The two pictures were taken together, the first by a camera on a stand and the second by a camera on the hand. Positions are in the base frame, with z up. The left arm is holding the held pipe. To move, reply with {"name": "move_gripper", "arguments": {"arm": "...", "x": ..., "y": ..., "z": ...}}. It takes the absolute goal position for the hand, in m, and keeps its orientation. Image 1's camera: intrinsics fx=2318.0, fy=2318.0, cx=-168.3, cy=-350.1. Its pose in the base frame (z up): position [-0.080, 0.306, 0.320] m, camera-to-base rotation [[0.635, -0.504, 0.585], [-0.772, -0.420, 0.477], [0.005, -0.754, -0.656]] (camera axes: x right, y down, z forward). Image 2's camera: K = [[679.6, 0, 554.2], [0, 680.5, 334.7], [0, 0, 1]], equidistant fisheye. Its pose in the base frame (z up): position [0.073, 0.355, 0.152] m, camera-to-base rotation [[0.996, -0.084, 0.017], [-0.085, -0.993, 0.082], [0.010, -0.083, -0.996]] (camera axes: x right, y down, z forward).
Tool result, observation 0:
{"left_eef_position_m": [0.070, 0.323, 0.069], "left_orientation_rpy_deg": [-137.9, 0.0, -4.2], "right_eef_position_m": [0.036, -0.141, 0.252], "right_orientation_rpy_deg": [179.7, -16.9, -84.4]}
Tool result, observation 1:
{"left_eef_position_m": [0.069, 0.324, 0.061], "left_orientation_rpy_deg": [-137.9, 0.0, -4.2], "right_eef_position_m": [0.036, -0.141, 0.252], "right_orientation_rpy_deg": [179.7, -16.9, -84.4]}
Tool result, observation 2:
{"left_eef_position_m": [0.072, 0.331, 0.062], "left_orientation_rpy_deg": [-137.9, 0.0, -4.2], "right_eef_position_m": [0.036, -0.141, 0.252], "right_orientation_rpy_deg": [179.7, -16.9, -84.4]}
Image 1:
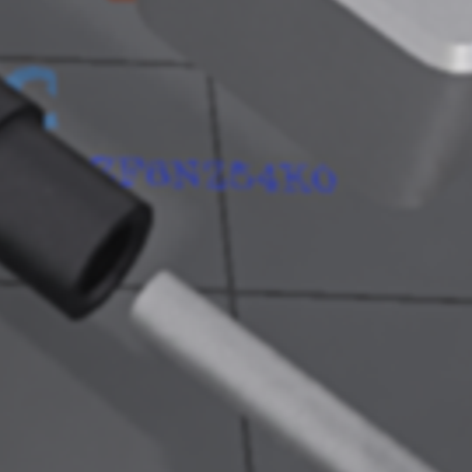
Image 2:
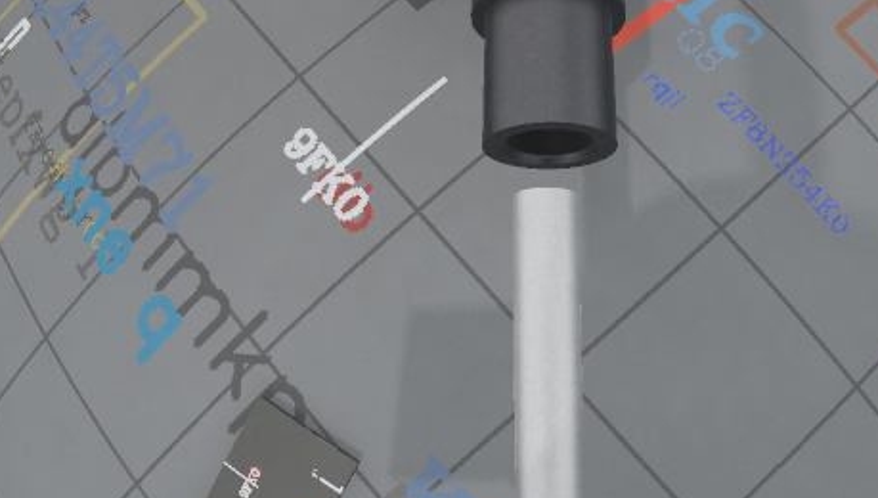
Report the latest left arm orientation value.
[-137.9, 0.0, -4.2]
